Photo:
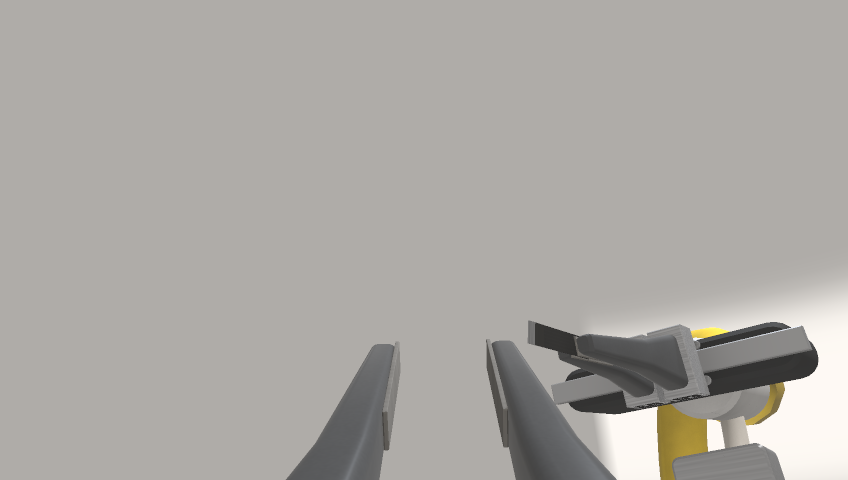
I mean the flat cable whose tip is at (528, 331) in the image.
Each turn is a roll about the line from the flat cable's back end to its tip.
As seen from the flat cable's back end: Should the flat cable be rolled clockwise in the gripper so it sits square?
Yes
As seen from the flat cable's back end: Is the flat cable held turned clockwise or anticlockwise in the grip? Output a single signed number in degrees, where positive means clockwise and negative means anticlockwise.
-12
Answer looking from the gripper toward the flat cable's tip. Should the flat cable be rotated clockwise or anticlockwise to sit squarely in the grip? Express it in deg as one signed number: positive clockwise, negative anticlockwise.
12
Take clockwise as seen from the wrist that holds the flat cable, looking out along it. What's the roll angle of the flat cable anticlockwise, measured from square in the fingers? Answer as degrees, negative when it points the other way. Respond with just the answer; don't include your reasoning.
12
